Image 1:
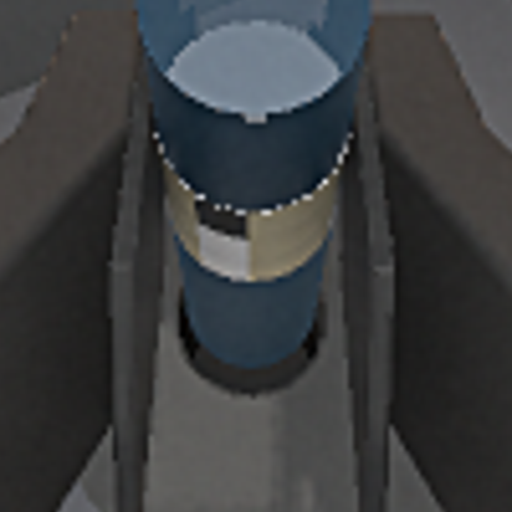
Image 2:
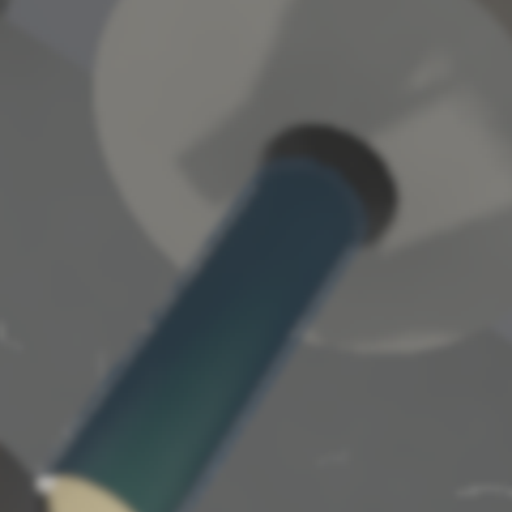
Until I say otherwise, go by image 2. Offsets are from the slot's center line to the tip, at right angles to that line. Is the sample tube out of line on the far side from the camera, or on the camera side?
On the far side from the camera, 1 mm.
